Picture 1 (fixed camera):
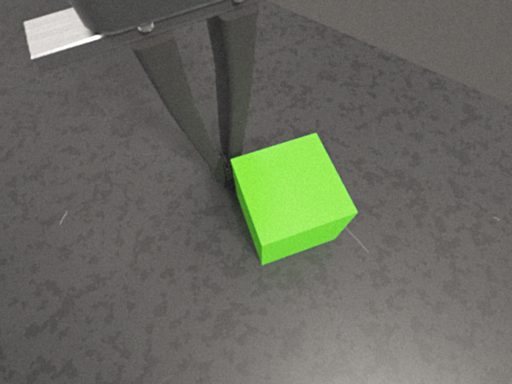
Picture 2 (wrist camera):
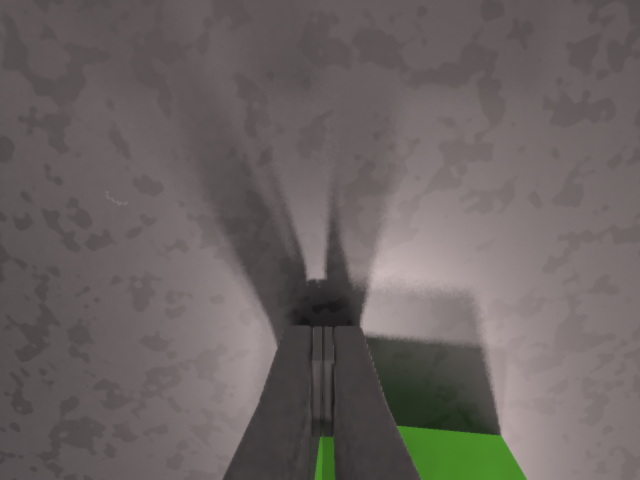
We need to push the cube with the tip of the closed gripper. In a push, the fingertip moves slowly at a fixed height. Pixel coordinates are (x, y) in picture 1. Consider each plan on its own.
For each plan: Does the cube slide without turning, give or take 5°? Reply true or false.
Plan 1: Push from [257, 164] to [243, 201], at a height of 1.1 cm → false
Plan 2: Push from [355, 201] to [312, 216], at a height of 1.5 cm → false
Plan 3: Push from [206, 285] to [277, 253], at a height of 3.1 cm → false
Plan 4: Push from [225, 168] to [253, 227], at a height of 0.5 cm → false
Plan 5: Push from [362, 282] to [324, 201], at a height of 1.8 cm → false
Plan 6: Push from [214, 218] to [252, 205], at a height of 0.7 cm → false
